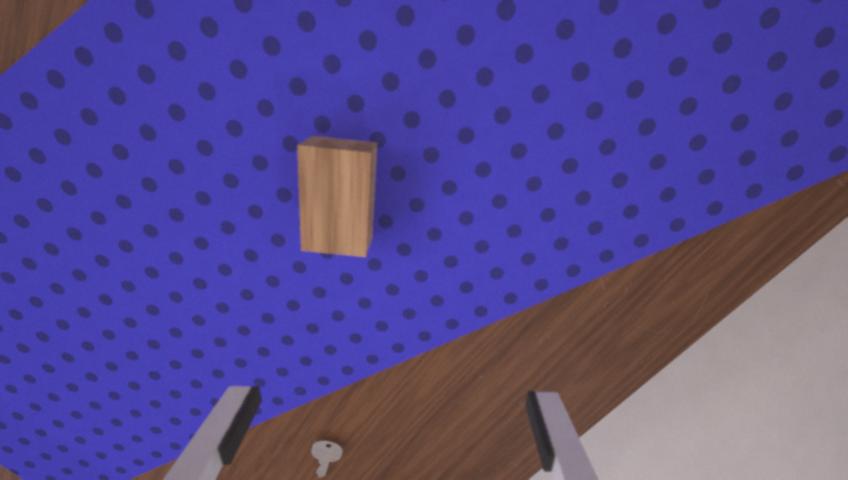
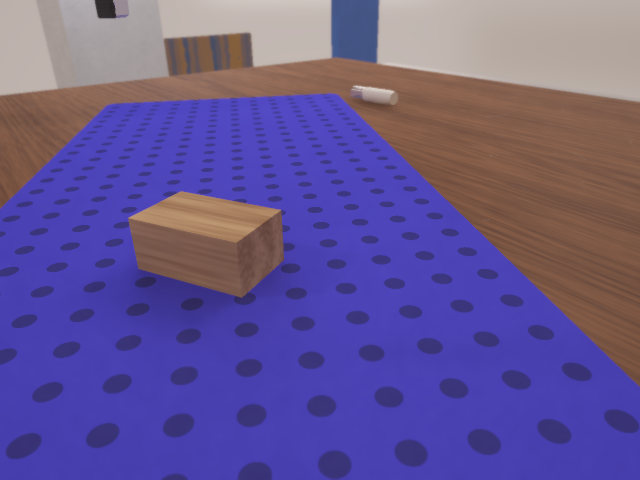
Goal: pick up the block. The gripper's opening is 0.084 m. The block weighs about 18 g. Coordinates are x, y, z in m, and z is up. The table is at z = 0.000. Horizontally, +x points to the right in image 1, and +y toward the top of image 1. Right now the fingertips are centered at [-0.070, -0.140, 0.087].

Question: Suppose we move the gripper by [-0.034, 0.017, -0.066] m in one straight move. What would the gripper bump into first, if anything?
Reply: Nothing

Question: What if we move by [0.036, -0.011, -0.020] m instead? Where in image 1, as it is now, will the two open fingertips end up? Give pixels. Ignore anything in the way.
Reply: [382, 374] and [605, 378]

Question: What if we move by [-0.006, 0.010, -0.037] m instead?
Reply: [280, 299] and [492, 303]

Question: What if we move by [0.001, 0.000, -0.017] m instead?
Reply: [284, 355] and [518, 359]

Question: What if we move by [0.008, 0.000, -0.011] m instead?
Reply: [298, 368] and [543, 372]

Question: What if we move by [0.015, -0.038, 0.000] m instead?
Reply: [322, 470] and [556, 475]

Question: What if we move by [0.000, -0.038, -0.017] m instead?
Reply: [295, 428] and [505, 433]

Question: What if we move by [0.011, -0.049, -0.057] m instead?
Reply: [344, 375] and [510, 378]

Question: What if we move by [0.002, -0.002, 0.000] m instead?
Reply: [268, 396] and [531, 401]
